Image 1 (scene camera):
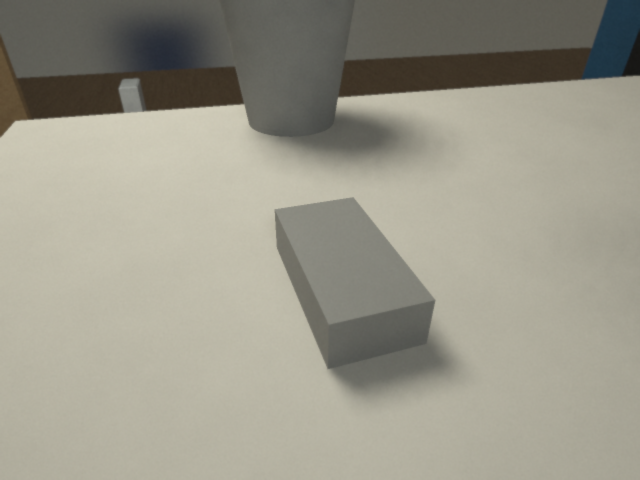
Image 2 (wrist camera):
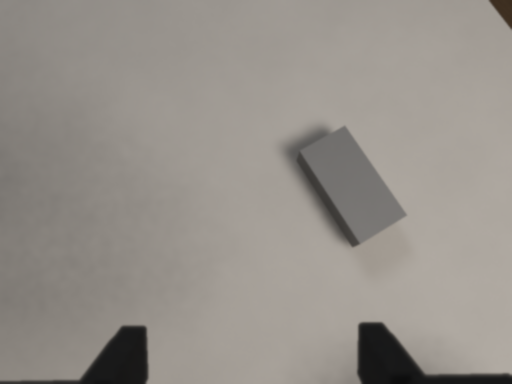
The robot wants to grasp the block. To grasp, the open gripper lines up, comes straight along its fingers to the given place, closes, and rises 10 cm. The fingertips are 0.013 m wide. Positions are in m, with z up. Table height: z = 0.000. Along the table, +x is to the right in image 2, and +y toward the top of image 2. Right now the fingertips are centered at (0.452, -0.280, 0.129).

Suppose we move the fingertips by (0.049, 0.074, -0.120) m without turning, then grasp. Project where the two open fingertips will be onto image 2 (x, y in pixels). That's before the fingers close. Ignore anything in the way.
(283, 198) and (377, 197)

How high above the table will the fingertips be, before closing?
0.009 m

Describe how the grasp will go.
A finger hits the block on the way in.

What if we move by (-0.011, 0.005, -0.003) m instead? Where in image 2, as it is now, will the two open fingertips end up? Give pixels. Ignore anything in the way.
(114, 333) and (315, 330)

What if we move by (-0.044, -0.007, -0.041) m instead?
(58, 356) and (215, 353)

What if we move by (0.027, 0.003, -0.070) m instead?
(248, 323) and (376, 321)

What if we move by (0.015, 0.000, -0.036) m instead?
(214, 338) and (373, 335)

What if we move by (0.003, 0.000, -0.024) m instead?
(174, 342) and (347, 339)

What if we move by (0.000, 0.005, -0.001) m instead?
(149, 335) and (355, 332)
